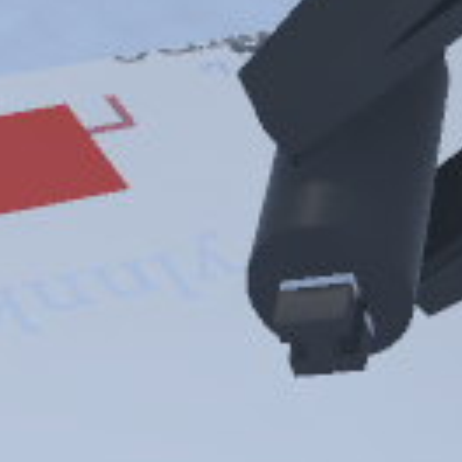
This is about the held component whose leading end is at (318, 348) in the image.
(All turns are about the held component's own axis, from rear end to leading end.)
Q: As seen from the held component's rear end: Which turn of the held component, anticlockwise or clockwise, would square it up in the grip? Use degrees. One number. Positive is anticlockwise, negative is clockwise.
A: -18
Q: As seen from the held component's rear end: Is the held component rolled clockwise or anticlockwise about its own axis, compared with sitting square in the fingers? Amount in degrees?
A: anticlockwise, 18°
